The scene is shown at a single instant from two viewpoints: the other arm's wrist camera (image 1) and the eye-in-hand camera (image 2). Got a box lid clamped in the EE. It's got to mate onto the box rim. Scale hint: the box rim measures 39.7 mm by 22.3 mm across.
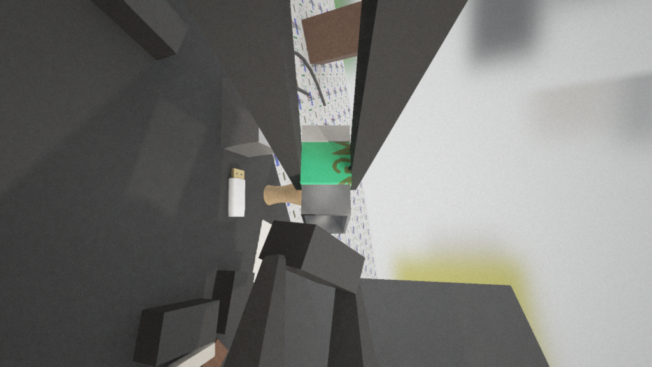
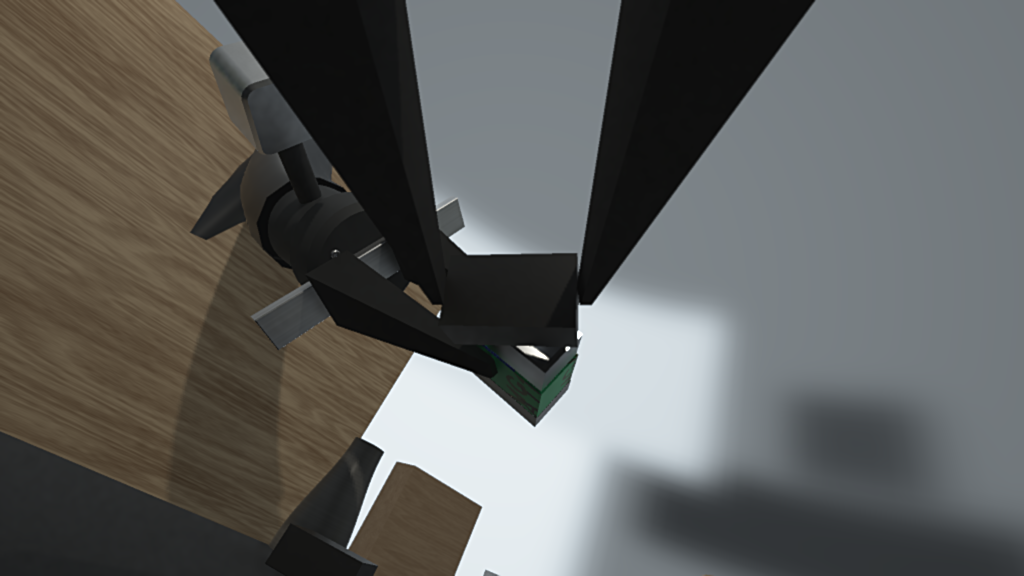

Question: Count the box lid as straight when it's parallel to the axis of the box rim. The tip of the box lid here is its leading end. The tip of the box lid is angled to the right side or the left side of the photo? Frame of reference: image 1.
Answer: It is angled to the right side.

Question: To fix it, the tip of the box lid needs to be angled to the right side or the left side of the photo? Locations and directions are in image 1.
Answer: It needs to be angled to the left side.

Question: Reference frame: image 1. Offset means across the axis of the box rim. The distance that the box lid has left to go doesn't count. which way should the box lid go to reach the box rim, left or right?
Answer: right

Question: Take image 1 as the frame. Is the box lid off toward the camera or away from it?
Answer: toward

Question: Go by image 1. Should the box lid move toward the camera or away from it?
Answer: away
